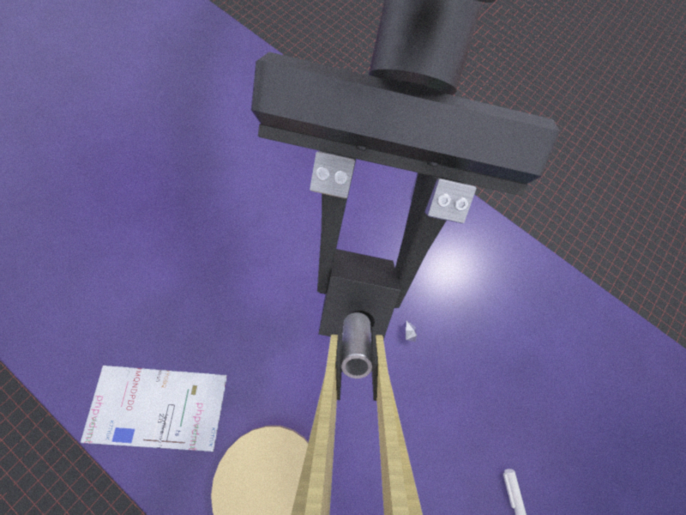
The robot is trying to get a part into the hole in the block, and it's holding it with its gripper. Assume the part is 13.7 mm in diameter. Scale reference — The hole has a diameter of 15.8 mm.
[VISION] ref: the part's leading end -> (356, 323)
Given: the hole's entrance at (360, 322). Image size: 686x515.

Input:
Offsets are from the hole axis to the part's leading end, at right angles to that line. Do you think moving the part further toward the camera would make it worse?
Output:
Yes

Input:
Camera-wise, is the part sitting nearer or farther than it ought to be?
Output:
nearer

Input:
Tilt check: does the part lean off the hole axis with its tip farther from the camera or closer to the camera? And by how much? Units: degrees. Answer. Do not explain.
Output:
Farther, 1 deg
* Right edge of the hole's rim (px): (374, 322)
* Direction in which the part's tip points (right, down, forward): [0.04, -0.41, 0.91]
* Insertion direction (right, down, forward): [0.04, -0.43, 0.90]
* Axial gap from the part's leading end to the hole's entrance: 9 mm
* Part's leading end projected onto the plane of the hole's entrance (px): (356, 313)
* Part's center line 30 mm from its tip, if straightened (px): (356, 367)
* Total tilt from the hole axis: 1 deg
